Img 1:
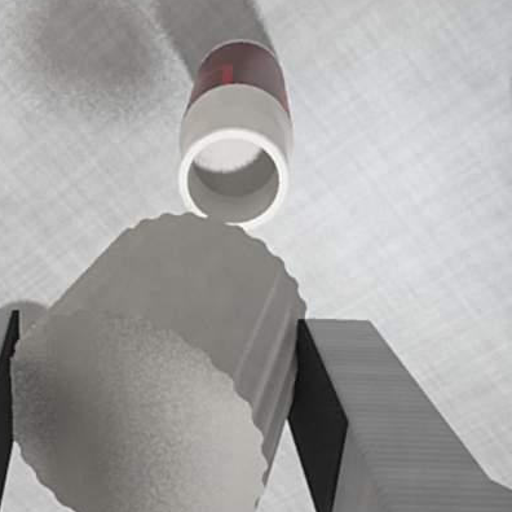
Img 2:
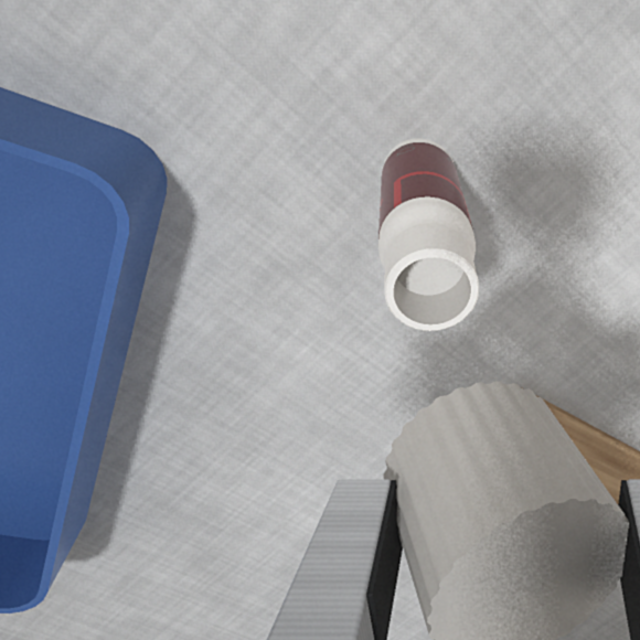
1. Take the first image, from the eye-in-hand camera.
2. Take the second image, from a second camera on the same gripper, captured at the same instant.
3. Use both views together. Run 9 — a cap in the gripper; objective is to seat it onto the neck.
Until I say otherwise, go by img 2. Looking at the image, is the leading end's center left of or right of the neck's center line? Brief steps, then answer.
Leading end at [472, 456], neck at [432, 292]
Gap along the axis ≈ 43.1 mm
Pushed straight on, it lands at [447, 295]
Its miss has a component of 14.7 px right
Scale that way ≈ 5.18 px/mm
Offset = 14.7 / 5.18 = 2.8 mm
So: right
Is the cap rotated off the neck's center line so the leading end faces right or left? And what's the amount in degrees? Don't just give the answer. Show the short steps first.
Leading end at [472, 456]
20 mm back along its center line: [534, 581]
If it were straight, that would be at [494, 593]
The difference has a component of 42.2 px right
At about 9.42 px/mm, that's 42.2 / 9.42 = 4.5 mm
Its rear end leans asin(4.5 / 20) = 13° that way, so its leading end points left
So: 13 degrees left
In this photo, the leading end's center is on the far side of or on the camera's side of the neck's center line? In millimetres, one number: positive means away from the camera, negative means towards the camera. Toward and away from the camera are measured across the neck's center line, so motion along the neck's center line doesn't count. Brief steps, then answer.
Img 2: leading end at [472, 456], neck at [432, 292]
Img 1: leading end at [196, 314], neck at [232, 181]
Let g be the gap along the axis, d the offset away from img 2's camera, and s the offset to the right in img 2
s ≈ 2.8 mm
In img 2 it looks 22.4 mm out along the axis: 0.5 g + 0.87 d - 0.02 s = 22.4
In img 1 it looks 14.6 mm out along the axis: 0.36 g - 0.93 d + 0.04 s = 14.6
Solving: g = 43.0 mm, d = 1.1 mm
So: 1.1
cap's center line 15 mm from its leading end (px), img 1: [147, 396]
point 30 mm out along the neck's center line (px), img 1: [226, 268]
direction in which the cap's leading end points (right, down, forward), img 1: [0.40, -0.34, 0.85]
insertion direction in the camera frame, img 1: [0.18, -0.37, 0.91]
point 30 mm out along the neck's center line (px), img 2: [443, 390]
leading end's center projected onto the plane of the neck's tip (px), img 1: [215, 174]
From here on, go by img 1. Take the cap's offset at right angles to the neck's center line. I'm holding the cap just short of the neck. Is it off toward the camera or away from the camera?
It's off toward the camera.
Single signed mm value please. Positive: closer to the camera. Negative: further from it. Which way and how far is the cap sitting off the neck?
1.0
